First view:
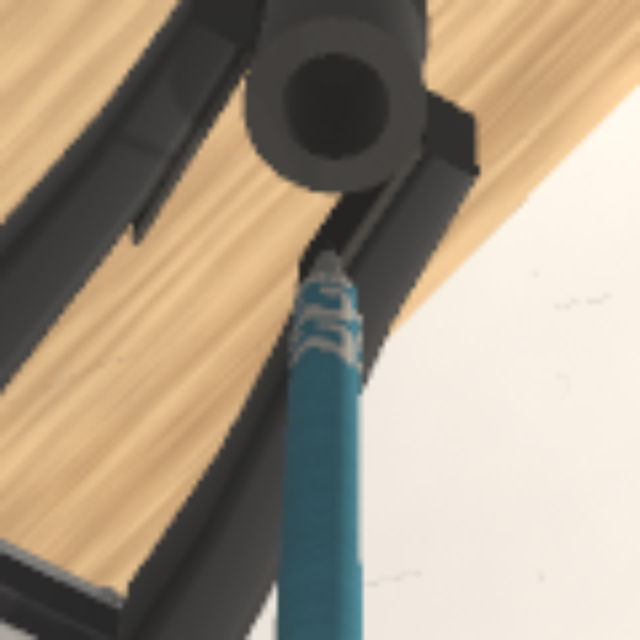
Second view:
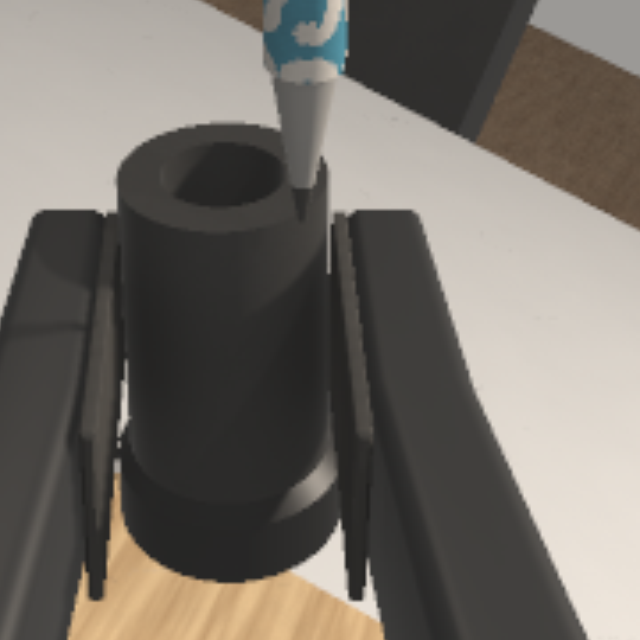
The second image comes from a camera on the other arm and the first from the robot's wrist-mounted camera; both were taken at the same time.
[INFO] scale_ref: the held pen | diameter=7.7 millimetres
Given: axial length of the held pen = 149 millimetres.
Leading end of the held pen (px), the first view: [327, 245]
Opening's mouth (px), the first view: [335, 107]
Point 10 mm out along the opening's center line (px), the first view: [334, 131]
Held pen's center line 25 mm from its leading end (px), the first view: [325, 330]
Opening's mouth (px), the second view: [222, 173]
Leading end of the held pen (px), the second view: [302, 220]
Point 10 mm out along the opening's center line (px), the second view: [219, 90]
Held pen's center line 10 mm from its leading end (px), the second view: [303, 130]
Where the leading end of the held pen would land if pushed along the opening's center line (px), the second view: [302, 251]
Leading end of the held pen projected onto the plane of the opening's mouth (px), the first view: [327, 236]
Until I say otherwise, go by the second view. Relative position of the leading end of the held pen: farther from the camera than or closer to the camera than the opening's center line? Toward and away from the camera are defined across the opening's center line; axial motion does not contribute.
Closer
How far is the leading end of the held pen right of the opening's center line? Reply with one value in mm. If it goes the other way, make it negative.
+8
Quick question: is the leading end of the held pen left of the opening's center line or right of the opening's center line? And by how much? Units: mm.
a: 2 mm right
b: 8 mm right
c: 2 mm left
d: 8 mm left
b
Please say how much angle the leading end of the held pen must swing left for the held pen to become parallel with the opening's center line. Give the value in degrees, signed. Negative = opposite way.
-1.3
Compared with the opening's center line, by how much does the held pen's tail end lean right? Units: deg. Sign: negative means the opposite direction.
+1.3
